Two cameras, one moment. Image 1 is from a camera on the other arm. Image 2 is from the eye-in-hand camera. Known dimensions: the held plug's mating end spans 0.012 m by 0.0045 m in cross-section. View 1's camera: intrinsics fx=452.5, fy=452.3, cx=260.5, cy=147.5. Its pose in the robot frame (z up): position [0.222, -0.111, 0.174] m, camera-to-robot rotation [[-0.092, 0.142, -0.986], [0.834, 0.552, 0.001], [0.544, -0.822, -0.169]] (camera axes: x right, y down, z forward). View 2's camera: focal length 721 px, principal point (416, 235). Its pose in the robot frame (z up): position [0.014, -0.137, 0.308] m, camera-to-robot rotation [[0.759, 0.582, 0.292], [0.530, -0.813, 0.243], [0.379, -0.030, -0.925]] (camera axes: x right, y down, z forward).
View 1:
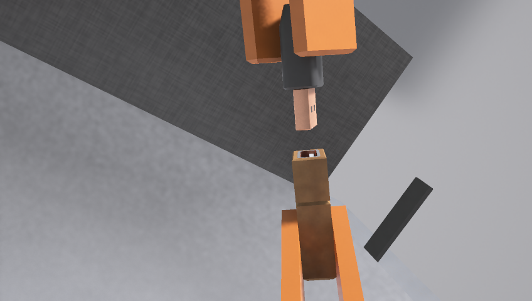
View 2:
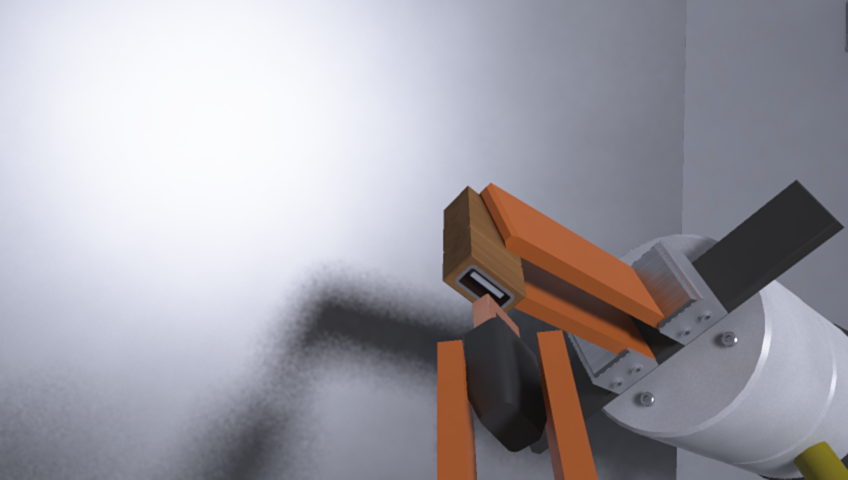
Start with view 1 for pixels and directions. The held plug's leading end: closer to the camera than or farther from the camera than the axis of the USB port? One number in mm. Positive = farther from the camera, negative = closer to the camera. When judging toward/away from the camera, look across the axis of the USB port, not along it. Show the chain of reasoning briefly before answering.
View 1: tip at (306, 127), USB port at (308, 153)
View 2: tip at (495, 315), USB port at (484, 289)
Let g be the gap along the axis, d the offset away from view 1's camera, and s the offset to the right in view 1
s ≈ 0.2 mm
In view 1 it looks 7.9 mm out along the axis: 0.99 g + 0.15 d = 7.9
In view 2 it looks 6.1 mm out along the axis: 0.55 g - 0.61 d - 0.57 s = 6.1
Solving: g = 8.4 mm, d = -2.6 mm
So: -2.6
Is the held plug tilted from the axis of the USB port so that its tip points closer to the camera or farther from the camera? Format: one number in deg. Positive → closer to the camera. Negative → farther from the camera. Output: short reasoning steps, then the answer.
If it were straight, the held plug would be seen about 84° from end-on
It's seen about 84° from end-on
Its back end leans 84 - 84 = 0°
So: 0
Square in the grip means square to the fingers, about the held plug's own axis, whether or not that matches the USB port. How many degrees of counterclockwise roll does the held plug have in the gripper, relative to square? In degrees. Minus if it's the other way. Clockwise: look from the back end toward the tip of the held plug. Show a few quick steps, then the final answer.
Across its tip, its midline runs from (299, 128) to (314, 127)
Square in the fingers, that would run from (301, 127) to (312, 127)
So it's rolled about 31° counterclockwise
So: 31
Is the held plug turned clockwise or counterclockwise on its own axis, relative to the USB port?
clockwise
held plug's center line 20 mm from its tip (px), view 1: (302, 60)
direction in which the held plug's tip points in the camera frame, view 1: [0.08, 0.99, 0.14]
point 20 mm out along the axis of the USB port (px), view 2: (488, 341)
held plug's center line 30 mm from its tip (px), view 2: (507, 406)
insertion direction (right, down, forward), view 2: [0.04, -0.49, 0.87]
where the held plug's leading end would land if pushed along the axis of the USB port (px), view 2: (493, 294)
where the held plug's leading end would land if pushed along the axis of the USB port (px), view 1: (309, 155)
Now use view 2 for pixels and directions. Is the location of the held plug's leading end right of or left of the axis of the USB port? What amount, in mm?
right, 1.9 mm
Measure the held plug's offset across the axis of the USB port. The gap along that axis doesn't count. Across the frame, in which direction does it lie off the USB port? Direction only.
right
